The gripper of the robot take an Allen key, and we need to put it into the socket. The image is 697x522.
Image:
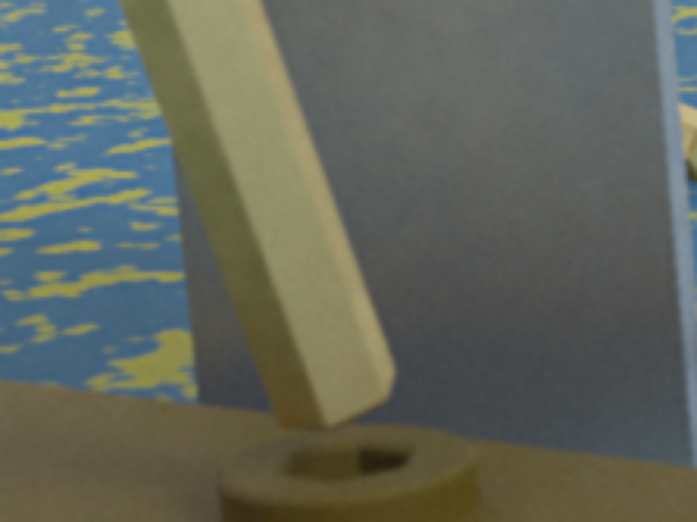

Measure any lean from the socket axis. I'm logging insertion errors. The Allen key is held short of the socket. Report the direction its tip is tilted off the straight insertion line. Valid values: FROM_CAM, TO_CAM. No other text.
FROM_CAM
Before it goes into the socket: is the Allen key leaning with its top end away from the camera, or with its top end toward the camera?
toward
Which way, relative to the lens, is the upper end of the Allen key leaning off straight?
Toward the lens
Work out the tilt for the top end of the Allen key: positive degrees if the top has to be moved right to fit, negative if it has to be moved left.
+14°
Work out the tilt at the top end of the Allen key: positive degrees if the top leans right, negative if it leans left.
-14°
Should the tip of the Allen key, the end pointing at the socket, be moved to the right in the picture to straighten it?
No
